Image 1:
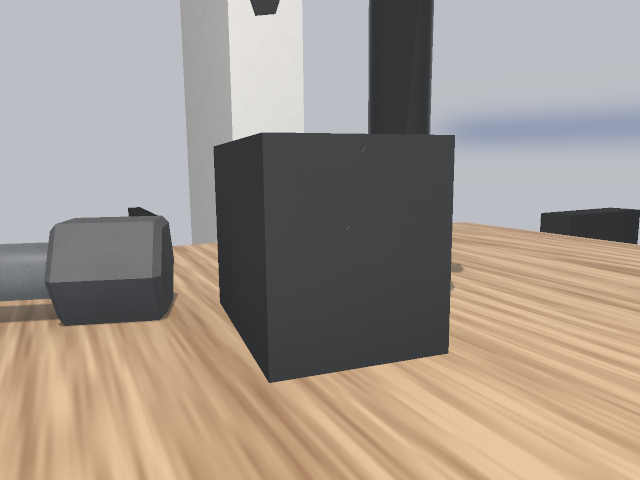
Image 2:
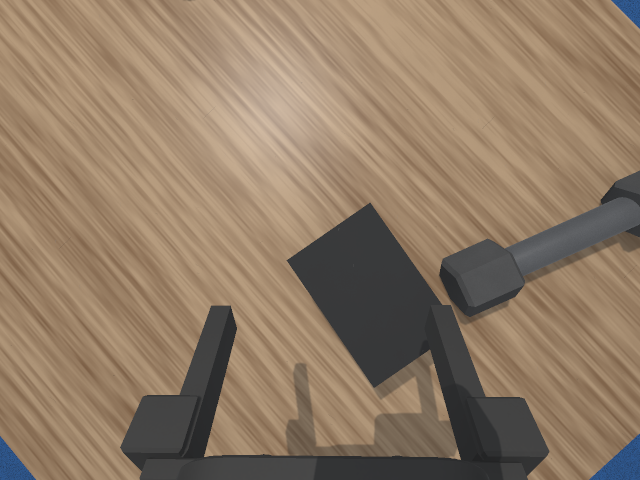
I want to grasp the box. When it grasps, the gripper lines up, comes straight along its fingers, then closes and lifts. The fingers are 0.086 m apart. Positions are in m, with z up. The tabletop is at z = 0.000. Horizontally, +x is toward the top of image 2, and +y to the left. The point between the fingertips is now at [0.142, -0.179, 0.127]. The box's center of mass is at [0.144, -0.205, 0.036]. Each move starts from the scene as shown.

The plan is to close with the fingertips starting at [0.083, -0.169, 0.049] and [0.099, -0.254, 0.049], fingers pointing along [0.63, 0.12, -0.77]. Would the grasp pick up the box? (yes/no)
no

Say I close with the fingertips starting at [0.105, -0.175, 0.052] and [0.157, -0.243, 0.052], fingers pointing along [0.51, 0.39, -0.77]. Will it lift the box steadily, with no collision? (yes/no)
yes

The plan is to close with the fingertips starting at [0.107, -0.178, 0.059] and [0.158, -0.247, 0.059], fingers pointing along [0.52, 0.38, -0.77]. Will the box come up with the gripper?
Yes
